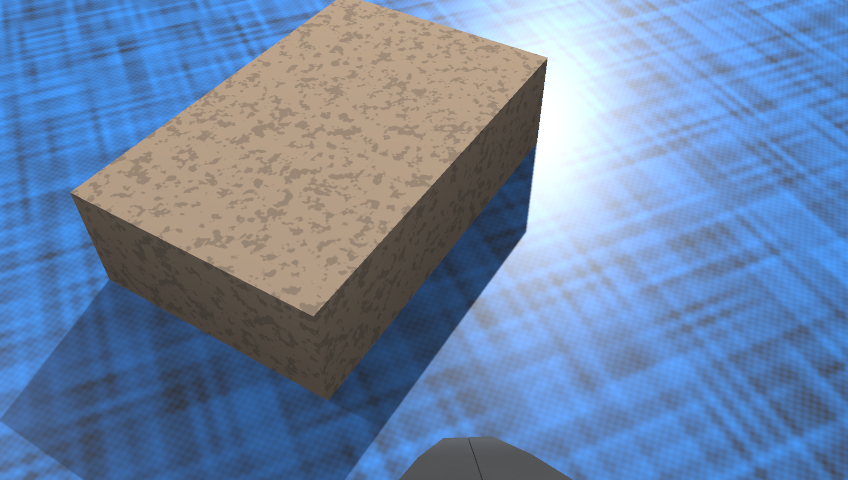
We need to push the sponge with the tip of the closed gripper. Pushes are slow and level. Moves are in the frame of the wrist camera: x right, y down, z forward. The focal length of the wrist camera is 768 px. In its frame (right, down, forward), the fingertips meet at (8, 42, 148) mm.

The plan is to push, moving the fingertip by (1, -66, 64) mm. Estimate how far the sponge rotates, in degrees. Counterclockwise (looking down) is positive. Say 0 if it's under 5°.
13
